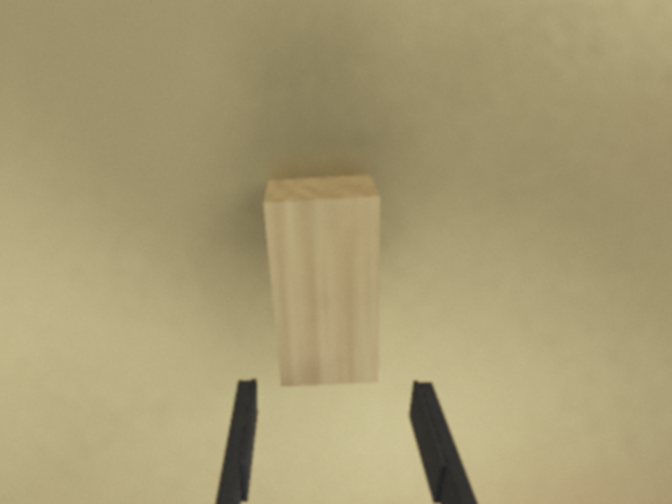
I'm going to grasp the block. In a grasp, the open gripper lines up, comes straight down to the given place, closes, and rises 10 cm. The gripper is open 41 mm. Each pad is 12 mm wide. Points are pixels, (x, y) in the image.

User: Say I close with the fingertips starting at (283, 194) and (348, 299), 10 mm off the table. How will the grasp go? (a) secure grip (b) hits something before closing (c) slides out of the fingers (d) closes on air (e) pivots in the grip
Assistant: b
